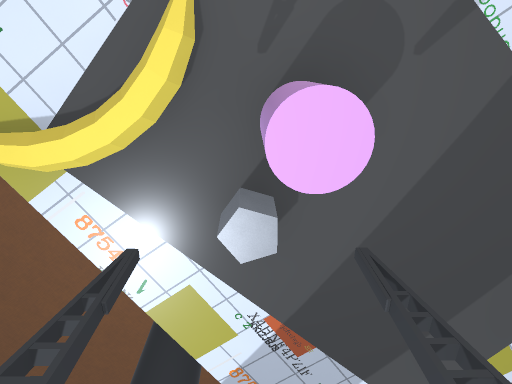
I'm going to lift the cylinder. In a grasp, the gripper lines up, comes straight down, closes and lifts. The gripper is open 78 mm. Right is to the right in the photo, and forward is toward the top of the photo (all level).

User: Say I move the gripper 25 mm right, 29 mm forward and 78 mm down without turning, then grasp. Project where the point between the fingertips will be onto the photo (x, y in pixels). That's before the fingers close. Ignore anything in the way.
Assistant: (292, 132)

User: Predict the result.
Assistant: It's held firmly, and lifts cleanly.

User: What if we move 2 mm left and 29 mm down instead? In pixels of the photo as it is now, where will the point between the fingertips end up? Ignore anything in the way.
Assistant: (244, 218)

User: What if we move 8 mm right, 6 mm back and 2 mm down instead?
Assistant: (268, 263)

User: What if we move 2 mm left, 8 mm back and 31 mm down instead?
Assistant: (244, 231)

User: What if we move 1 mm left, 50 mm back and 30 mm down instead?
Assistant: (246, 307)

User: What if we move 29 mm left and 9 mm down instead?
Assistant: (171, 241)

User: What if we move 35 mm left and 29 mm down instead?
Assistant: (168, 219)

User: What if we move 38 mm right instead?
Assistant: (351, 251)

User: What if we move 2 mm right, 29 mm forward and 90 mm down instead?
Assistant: (250, 129)
